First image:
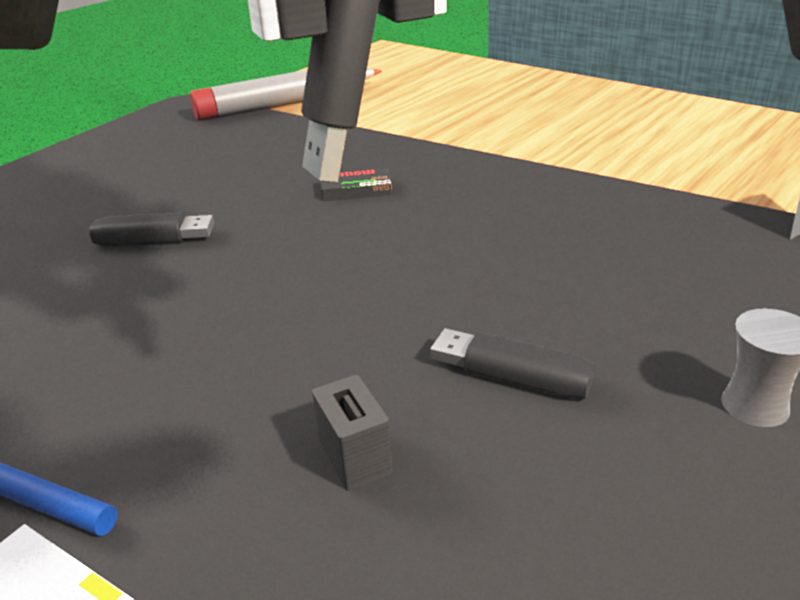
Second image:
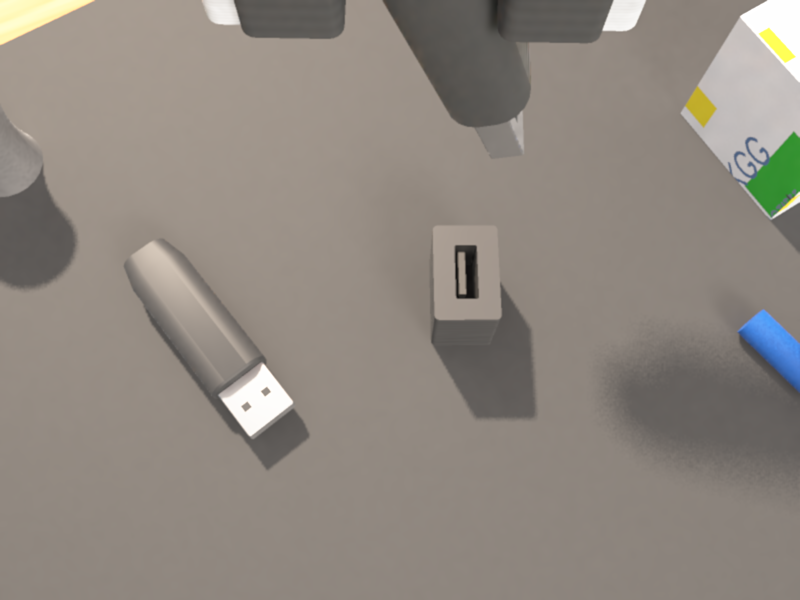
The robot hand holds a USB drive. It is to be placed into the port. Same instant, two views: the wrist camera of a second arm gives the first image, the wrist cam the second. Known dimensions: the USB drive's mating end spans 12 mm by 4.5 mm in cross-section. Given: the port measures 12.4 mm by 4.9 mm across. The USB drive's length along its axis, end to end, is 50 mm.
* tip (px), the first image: (319,174)
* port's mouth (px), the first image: (349,404)
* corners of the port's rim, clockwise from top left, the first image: (332,394), (348,388), (366,415), (349,421)
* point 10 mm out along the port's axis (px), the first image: (345,376)
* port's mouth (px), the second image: (466,271)
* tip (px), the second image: (506,116)
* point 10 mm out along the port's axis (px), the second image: (470,254)
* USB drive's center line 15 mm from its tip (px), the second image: (482,61)
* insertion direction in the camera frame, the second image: [0.00, 0.32, 0.95]
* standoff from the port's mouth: 66.1 mm
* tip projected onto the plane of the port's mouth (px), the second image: (466,284)
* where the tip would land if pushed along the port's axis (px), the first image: (345,398)
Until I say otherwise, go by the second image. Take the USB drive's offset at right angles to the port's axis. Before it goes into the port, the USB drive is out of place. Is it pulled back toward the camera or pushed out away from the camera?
Pulled back
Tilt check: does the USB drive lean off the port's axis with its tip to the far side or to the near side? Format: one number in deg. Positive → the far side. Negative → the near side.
10
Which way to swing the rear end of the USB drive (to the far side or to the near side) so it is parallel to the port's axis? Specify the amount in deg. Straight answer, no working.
10 degrees to the far side
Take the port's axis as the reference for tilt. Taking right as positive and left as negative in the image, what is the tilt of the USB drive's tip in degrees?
16°
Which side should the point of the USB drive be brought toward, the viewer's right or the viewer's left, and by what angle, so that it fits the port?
The viewer's left, 16°
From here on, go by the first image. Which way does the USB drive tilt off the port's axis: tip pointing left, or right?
left
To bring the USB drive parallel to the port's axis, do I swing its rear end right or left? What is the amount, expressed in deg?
16 degrees left
